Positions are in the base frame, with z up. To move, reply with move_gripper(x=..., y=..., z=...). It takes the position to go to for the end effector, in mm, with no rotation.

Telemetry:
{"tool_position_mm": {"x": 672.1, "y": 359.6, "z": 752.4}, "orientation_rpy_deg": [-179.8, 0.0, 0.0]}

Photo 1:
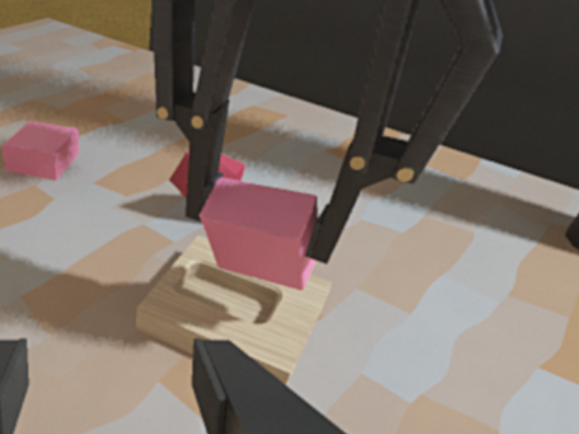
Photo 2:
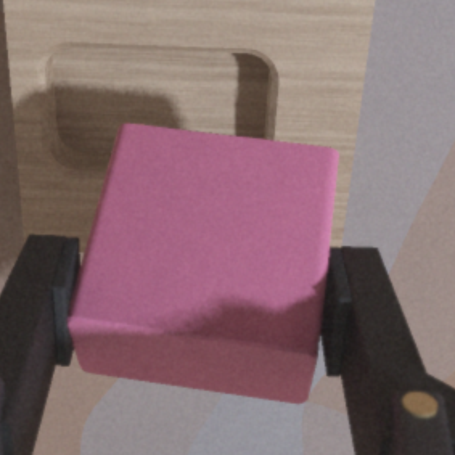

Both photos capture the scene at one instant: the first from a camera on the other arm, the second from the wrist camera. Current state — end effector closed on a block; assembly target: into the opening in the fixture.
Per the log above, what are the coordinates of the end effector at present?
{"x": 672.1, "y": 359.6, "z": 752.4}
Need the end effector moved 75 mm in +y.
move_gripper(x=672.1, y=434.6, z=752.4)
